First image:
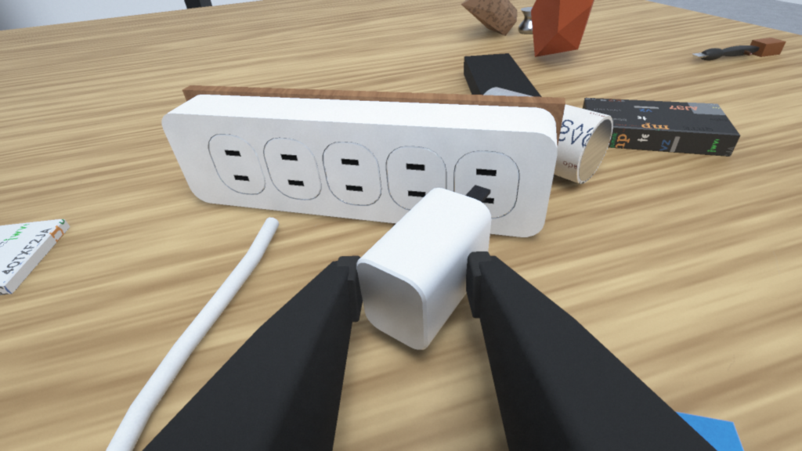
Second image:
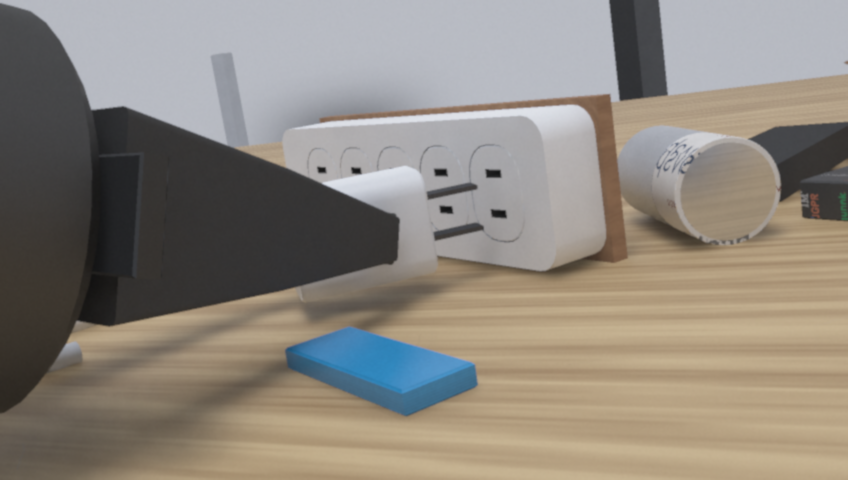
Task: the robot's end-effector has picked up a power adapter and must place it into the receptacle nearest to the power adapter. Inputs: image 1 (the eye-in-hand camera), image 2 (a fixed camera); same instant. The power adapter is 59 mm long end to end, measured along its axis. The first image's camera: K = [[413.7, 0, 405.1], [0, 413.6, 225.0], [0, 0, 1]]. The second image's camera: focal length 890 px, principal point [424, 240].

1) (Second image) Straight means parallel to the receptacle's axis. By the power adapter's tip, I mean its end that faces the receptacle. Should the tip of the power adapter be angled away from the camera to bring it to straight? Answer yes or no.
yes

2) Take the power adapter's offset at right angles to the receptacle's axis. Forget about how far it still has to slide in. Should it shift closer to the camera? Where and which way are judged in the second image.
Yes

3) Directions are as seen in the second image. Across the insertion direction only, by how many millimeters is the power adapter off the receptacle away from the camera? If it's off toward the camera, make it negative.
+1 mm

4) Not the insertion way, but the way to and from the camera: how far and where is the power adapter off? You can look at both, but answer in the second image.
1 mm too far from the camera

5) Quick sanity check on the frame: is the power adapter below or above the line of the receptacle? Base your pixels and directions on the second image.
Below

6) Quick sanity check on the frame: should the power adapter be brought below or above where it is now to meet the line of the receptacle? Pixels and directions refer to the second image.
Above
